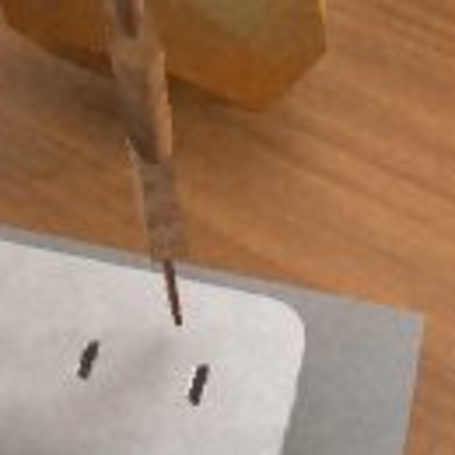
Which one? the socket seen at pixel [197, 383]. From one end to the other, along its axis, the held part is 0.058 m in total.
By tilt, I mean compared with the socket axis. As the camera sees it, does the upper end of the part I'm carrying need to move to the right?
Yes

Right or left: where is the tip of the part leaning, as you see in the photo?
right

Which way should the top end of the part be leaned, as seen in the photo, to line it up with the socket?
Right

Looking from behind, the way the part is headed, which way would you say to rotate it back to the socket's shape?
Clockwise.

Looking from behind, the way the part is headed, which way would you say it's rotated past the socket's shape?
Counterclockwise.

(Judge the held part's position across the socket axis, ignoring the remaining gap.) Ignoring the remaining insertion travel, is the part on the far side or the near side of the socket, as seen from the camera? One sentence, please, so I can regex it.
It is on the far side.

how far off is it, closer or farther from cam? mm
farther, 6 mm

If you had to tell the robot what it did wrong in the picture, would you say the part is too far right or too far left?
I'd say it's too far left.

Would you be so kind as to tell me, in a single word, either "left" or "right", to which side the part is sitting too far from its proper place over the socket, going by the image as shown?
left

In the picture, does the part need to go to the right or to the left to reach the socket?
It needs to go to the right.
